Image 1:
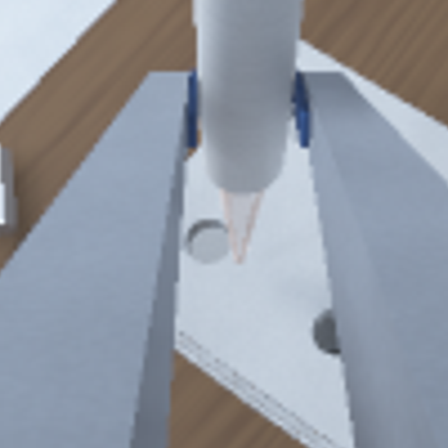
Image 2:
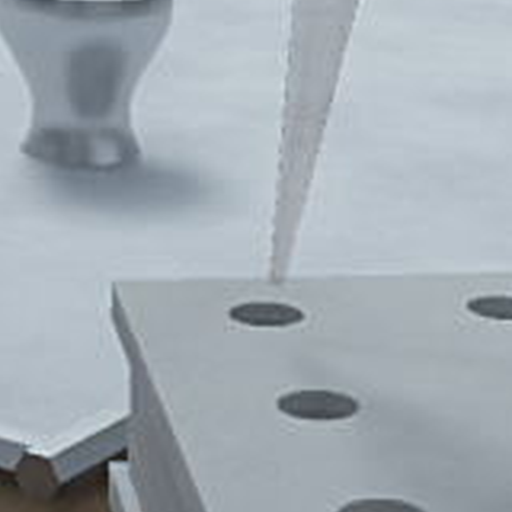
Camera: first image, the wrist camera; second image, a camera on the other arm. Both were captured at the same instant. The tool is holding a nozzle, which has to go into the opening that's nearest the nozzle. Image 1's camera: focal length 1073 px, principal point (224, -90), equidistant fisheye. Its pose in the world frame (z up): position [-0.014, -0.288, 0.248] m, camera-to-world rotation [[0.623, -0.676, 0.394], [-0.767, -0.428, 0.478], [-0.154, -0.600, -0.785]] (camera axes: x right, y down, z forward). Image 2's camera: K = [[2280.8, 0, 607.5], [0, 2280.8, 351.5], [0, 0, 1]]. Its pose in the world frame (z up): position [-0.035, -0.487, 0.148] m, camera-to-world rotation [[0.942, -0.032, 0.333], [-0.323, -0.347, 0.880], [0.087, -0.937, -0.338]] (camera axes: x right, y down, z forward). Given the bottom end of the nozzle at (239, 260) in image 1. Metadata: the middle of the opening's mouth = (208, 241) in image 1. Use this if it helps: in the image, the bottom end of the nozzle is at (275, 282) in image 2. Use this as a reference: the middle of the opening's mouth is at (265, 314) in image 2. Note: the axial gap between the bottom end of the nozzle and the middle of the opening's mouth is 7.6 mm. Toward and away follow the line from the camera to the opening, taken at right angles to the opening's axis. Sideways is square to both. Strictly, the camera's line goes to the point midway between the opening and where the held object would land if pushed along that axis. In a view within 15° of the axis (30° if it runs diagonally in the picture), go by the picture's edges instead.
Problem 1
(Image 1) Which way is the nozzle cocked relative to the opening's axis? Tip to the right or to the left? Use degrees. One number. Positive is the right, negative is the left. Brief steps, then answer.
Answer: Tip at (239, 260)
50 mm back along its center line: (243, 149)
If it were straight, that would be at (189, 151)
The difference has a component of 49.1 px to the right
At about 6.95 px/mm, that's 49.1 / 6.95 = 7.1 mm
Its back end leans asin(7.1 / 50) = 8° that way, so its tip points to the left
So: -8
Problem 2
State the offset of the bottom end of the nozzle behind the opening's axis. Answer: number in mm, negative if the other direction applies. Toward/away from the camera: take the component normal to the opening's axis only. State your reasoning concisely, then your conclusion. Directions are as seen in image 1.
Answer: Image 1: tip at (239, 260), opening at (208, 241)
Image 2: tip at (275, 282), opening at (265, 314)
Let g be the gap along the axis, d the offset away from image 1's camera, and s the offset to the right in image 1
s ≈ 3.6 mm
In image 1 it looks -5.8 mm out along the axis: 0.37 g + 0.93 d - 0.02 s = -5.8
In image 2 it looks 3.9 mm out along the axis: 0.94 g + 0.32 d - 0.09 s = 3.9
Solving: g = 7.6 mm, d = -9.2 mm
So: -9.2
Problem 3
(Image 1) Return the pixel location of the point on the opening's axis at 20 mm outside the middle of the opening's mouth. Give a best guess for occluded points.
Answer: (189, 204)
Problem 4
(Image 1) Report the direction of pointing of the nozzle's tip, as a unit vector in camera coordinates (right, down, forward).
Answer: [0.00, 0.61, 0.79]
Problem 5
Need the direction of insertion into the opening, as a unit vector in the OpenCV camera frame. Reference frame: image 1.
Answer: [0.15, 0.60, 0.78]
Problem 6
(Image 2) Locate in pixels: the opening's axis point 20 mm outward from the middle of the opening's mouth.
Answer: (271, 161)
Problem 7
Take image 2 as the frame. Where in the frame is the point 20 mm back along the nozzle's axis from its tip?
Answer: (302, 129)
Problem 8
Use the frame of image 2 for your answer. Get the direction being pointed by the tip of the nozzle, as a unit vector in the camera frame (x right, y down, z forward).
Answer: [-0.22, 0.89, 0.41]
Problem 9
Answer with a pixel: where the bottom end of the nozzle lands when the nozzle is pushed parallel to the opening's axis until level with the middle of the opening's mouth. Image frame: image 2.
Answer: (273, 341)
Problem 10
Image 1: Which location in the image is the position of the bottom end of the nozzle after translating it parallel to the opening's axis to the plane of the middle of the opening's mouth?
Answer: (244, 272)
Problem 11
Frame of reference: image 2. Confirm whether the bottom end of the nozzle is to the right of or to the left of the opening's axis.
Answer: Right
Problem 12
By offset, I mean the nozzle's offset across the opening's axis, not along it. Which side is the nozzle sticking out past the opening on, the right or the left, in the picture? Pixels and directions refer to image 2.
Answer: right
